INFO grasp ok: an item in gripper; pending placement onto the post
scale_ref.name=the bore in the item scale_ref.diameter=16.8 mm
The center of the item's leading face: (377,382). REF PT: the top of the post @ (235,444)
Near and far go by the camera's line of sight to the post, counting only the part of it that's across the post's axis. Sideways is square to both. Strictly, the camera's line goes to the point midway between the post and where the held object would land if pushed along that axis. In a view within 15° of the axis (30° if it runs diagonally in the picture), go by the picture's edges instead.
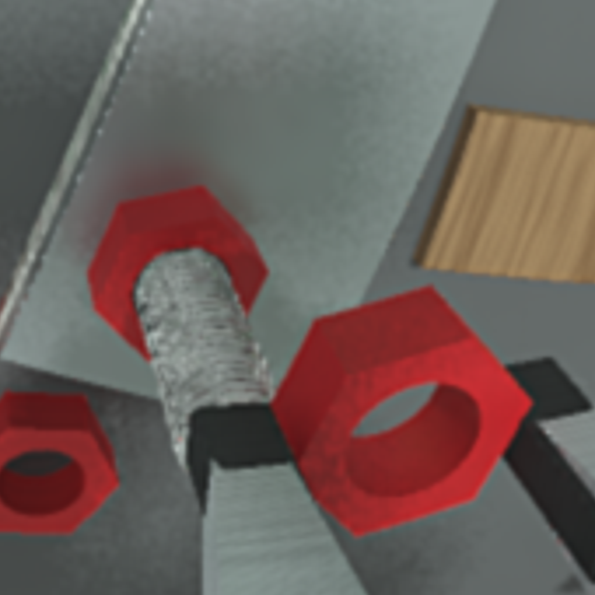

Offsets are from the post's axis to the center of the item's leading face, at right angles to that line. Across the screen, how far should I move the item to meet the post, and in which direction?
19.6 mm to the left
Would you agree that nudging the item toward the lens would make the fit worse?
Yes
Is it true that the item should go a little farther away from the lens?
Yes
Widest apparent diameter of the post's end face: 110 px
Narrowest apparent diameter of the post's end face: 79 px
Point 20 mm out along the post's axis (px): (265,531)
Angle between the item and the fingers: 0 degrees
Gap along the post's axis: 11.9 mm
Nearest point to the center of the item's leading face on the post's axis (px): (252,494)
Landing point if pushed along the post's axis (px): (352,337)
